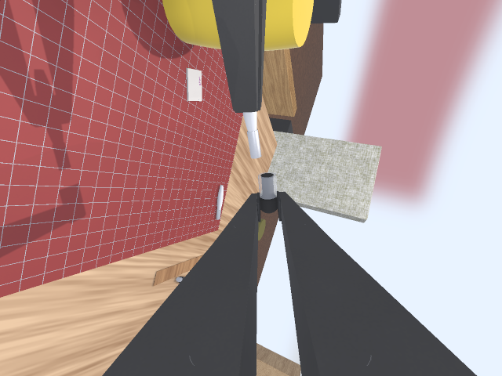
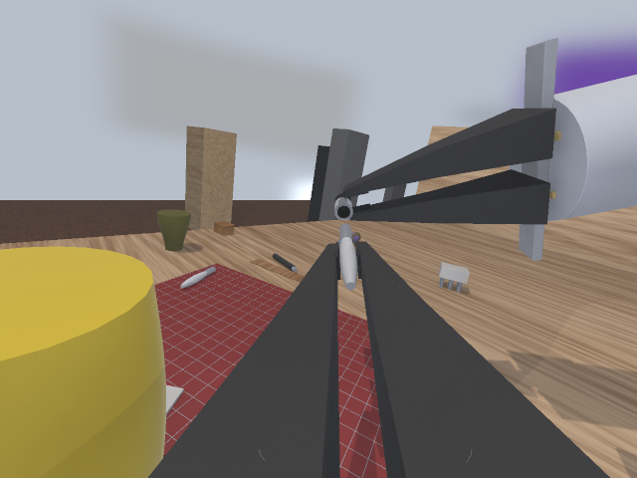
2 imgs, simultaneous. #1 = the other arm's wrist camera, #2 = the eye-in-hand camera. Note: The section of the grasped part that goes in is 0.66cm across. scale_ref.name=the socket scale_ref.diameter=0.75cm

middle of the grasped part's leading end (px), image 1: x=256, y=157
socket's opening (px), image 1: x=267, y=175
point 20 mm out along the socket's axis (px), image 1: x=265, y=143
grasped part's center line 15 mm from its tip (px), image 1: x=252, y=132
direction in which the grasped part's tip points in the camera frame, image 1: [0.15, 0.91, 0.38]
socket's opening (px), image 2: x=343, y=212
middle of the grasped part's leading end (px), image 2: x=345, y=228
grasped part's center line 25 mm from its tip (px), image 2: x=347, y=249
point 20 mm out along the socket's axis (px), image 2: x=344, y=223
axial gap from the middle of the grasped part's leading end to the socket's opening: 12 mm
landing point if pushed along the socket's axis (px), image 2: x=344, y=221
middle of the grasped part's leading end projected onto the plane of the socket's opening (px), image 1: x=257, y=175
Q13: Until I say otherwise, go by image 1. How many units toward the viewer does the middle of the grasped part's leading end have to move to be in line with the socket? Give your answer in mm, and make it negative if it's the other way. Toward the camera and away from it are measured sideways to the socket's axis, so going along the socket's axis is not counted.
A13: 1
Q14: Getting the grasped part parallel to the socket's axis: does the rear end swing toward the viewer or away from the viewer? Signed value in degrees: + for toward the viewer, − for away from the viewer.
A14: 0
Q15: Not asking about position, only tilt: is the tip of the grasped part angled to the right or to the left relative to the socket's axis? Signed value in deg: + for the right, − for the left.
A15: 4
